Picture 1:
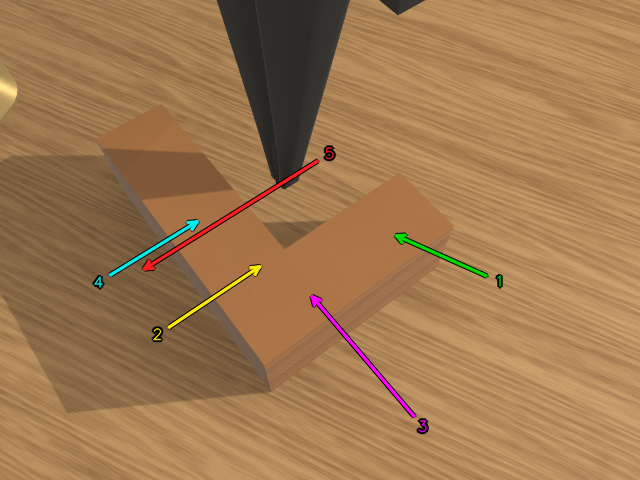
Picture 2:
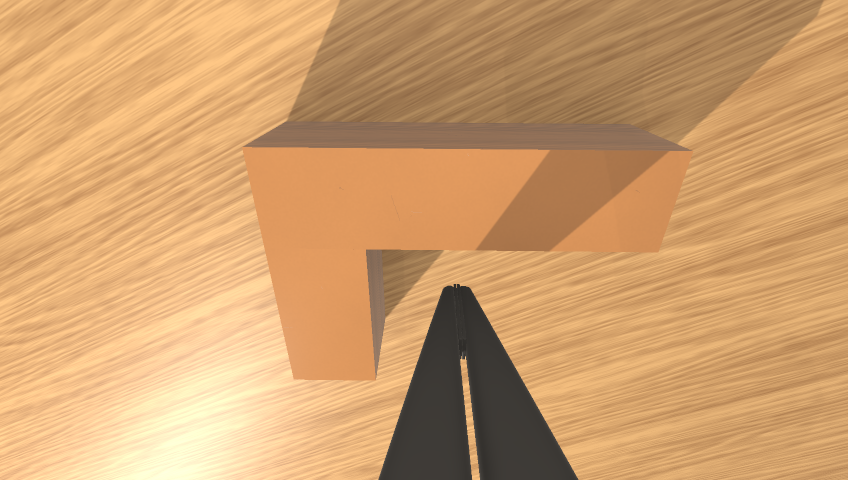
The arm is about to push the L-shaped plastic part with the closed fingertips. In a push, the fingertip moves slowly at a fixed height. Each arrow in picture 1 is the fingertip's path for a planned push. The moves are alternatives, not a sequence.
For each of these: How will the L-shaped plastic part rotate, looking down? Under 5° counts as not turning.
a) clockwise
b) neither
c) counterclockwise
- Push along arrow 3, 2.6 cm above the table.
b
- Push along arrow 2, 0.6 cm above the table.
b
